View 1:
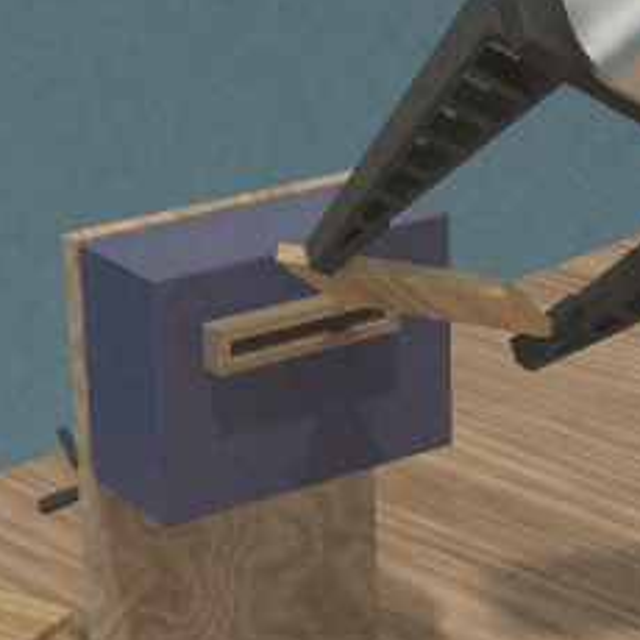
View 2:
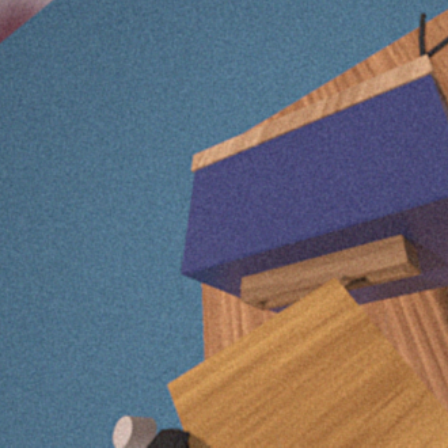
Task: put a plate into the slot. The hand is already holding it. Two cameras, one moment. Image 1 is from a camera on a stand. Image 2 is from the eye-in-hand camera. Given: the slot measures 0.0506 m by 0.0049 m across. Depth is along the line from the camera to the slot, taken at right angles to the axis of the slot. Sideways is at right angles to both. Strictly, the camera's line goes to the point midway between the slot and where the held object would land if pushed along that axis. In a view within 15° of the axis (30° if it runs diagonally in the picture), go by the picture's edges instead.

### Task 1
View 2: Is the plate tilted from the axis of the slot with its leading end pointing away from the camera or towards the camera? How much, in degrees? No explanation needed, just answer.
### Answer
away, 16°

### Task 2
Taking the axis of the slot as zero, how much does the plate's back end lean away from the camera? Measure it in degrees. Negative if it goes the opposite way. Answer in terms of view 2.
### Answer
-16

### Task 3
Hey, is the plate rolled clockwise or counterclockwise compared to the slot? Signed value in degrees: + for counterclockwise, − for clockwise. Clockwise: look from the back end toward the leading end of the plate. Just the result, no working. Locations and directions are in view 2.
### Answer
-32

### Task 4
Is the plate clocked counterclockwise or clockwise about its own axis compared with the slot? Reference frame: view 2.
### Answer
clockwise

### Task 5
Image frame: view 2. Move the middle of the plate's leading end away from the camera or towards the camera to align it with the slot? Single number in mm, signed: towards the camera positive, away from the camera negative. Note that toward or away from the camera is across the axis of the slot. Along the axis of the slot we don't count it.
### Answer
-14.6

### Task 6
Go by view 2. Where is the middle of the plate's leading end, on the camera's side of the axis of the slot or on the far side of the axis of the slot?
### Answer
camera's side

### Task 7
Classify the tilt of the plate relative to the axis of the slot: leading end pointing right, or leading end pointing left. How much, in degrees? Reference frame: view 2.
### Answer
left, 31°

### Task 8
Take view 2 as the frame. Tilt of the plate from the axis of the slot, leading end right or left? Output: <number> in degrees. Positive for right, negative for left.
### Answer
-31
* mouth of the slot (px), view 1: (311, 331)
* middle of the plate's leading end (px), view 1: (308, 273)
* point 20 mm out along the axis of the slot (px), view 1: (353, 352)
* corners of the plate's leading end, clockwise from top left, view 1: (279, 242), (339, 285), (335, 301), (275, 259)
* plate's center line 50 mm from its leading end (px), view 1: (494, 304)
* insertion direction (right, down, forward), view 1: [-0.46, -0.22, 0.86]
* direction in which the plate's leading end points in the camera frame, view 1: [-0.88, -0.14, 0.45]
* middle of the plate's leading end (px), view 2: (259, 329)
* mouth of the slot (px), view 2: (326, 289)
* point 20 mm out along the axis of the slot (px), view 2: (332, 360)
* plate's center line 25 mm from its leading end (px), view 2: (312, 419)
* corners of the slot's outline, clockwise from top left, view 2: (257, 303), (399, 268), (404, 273), (265, 306)
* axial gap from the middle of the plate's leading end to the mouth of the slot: 14.5 mm
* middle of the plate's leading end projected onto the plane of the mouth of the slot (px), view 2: (260, 275)
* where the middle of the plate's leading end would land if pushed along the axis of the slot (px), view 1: (278, 259)
